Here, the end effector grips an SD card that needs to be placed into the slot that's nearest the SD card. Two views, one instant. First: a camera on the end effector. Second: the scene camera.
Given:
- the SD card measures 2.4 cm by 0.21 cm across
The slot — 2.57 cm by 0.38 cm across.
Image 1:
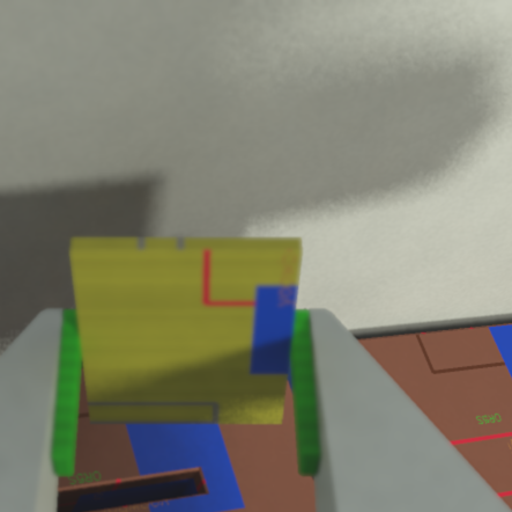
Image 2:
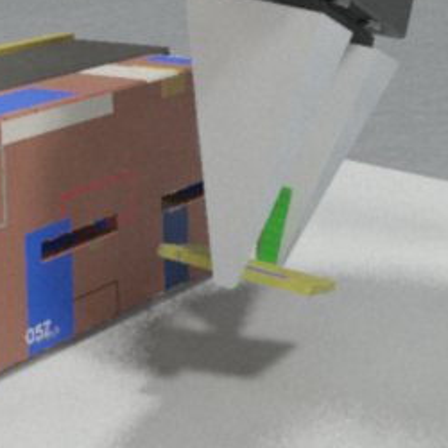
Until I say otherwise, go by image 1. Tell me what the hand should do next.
Tilt the SD card's rear end 17 deg right and 6 deg down in the image, pivoting on its leading end. Turn it 17 deg counterclockwise, as seen from its rear end. Move the SD card 1.5 mm left and 1.2 mm up in the image. Then guide it straight in.
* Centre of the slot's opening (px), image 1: (122, 492)
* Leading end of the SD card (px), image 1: (186, 418)
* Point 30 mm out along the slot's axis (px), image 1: (182, 394)
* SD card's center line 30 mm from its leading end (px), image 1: (186, 256)
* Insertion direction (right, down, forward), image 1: [-0.29, 0.51, 0.81]
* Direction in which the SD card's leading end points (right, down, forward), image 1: [0.00, 0.61, 0.79]
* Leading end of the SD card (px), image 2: (176, 249)
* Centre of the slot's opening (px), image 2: (81, 237)
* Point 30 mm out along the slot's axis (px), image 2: (193, 257)
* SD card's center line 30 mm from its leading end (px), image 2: (313, 286)
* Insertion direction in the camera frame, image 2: [-0.83, -0.02, 0.56]
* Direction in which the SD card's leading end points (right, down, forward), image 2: [-0.93, -0.18, 0.31]
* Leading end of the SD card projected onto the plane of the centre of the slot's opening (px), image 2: (77, 231)
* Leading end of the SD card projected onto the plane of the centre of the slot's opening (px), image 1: (132, 501)

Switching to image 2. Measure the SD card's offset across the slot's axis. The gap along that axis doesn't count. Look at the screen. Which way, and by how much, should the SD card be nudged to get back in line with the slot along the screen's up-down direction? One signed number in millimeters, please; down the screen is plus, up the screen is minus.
+1.1 mm

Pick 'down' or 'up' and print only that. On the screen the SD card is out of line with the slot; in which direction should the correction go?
down
